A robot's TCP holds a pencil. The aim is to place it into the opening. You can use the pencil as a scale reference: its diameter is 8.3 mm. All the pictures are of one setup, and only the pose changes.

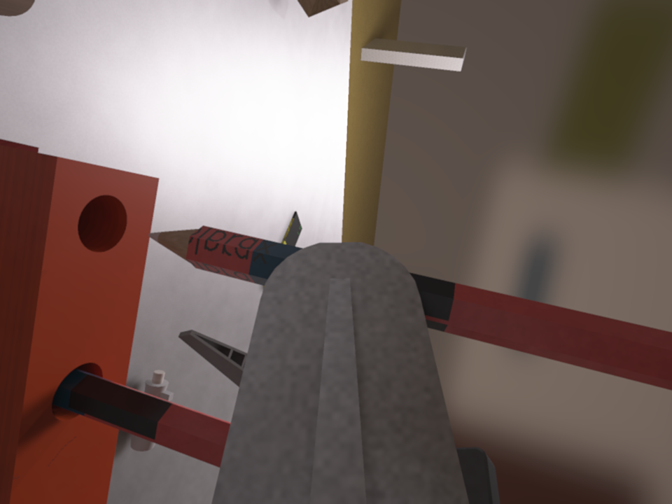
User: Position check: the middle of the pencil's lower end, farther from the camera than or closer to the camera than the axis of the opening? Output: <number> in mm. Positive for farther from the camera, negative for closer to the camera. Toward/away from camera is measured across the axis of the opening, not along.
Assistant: 0.0
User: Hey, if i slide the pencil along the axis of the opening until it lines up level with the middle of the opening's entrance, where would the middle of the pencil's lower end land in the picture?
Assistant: (104, 223)
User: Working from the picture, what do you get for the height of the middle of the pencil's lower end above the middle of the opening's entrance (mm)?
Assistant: 10.9 mm

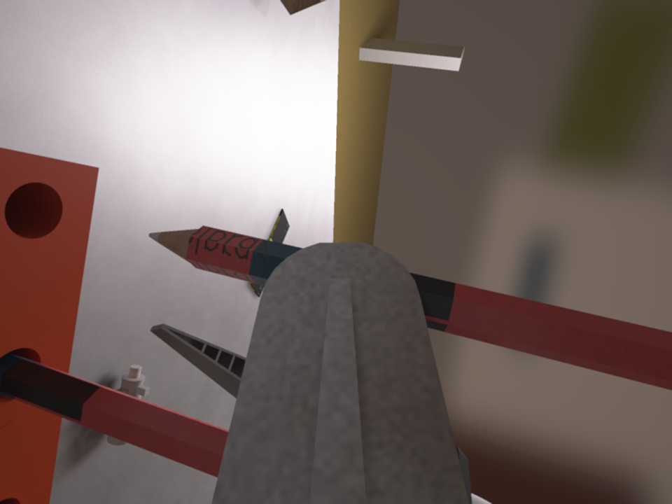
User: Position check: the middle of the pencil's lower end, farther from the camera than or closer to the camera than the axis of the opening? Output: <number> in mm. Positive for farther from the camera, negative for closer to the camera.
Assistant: 1.8
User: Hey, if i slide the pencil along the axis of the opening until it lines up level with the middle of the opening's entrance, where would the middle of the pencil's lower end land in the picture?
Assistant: (44, 209)
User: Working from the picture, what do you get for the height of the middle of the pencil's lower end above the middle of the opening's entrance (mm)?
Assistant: 26.1 mm

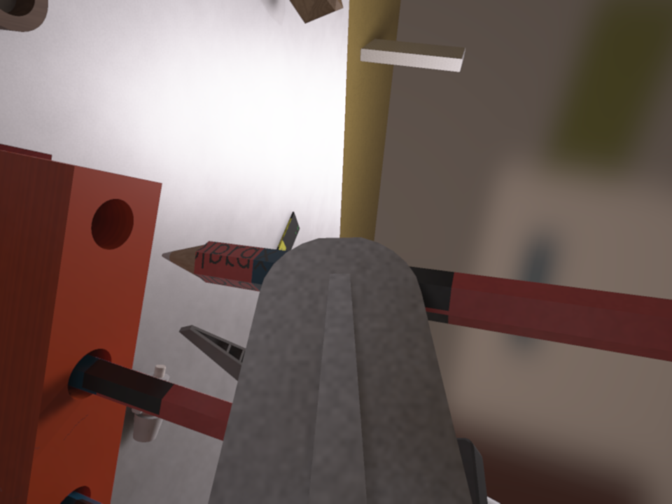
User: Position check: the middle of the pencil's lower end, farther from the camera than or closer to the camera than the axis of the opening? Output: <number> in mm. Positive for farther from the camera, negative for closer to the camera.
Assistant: -3.6
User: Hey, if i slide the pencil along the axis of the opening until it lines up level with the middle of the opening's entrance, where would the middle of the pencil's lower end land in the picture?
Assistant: (95, 238)
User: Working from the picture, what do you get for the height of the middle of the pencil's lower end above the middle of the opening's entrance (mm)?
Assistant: 17.1 mm

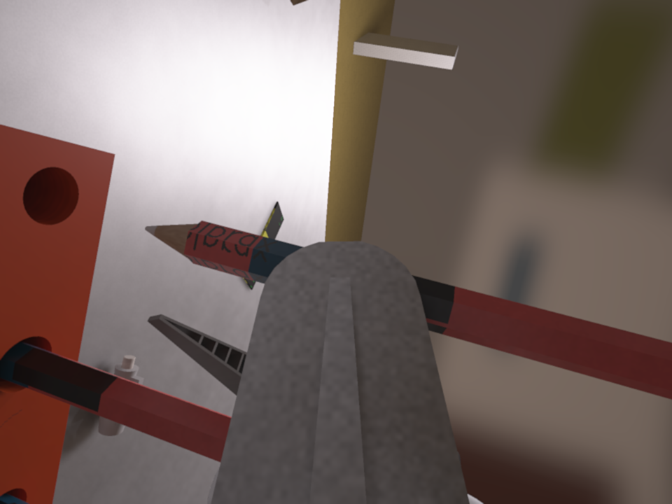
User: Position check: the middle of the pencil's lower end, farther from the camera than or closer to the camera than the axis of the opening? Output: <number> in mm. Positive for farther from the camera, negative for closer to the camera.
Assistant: 0.8
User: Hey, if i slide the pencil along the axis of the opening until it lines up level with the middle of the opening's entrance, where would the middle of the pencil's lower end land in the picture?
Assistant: (54, 203)
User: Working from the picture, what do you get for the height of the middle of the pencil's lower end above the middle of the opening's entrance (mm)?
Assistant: 21.6 mm

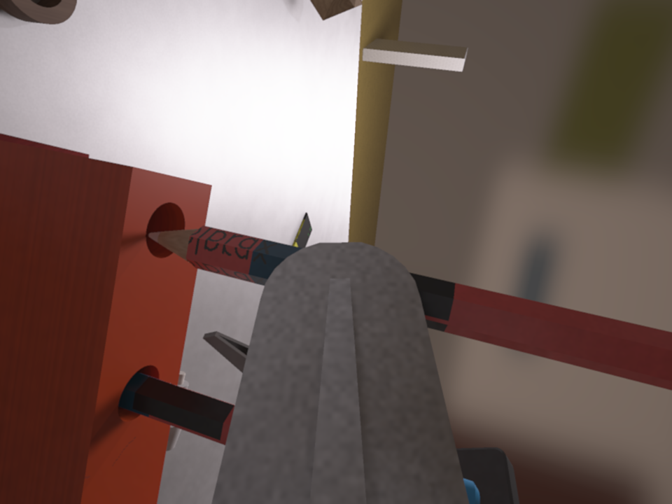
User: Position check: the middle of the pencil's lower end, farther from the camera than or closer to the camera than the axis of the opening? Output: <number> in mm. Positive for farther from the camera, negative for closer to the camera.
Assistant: -4.6
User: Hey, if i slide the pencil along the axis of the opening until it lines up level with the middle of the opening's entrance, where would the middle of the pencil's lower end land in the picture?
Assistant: (149, 234)
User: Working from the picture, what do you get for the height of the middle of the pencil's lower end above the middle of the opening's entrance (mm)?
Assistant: 0.2 mm

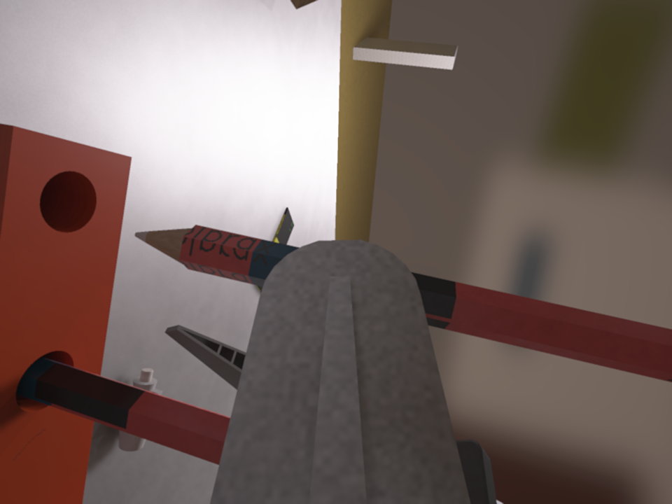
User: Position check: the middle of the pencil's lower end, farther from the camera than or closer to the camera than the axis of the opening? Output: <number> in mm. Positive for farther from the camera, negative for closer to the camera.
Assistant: 1.0
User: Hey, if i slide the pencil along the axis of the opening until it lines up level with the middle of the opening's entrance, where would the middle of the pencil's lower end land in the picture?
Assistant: (70, 219)
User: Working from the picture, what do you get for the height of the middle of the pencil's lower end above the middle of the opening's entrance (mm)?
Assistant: 14.8 mm

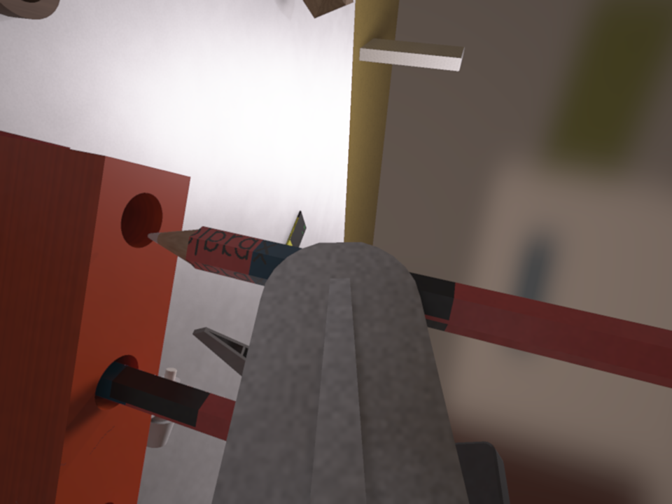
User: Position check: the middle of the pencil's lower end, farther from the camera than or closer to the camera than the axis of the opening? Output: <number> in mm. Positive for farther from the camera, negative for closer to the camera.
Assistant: -4.3
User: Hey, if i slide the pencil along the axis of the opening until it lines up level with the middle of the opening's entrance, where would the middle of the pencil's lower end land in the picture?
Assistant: (124, 229)
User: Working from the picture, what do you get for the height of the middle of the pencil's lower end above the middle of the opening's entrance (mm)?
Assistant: 5.8 mm

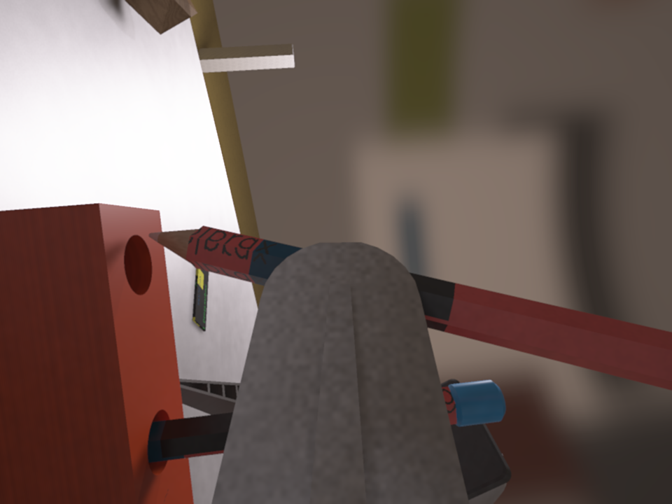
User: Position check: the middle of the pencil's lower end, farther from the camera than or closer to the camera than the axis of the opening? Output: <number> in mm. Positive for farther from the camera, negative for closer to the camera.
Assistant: 0.4
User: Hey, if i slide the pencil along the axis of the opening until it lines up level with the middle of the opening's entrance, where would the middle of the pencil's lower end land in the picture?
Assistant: (136, 236)
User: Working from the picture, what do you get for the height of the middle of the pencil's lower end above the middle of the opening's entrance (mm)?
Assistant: 2.5 mm
